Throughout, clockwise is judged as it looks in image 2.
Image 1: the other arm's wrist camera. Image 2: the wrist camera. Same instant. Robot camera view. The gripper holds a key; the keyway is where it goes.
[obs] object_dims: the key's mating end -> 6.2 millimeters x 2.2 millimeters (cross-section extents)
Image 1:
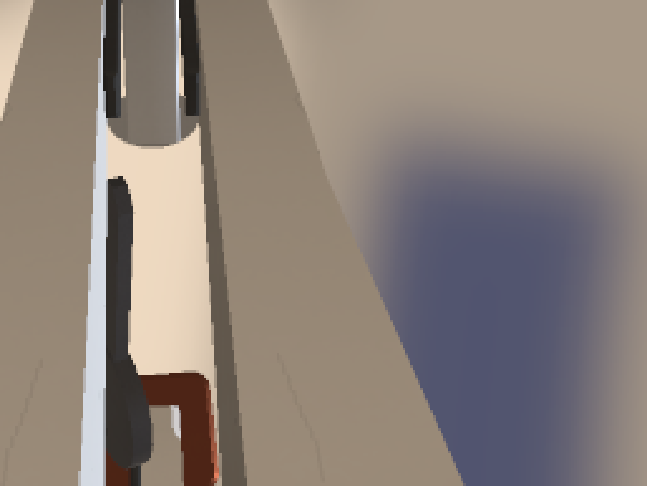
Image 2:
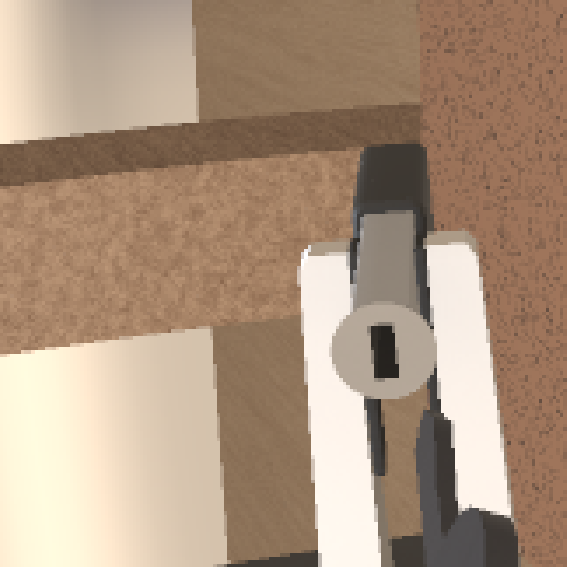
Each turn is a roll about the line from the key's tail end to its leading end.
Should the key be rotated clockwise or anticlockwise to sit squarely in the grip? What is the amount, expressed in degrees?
22° anticlockwise
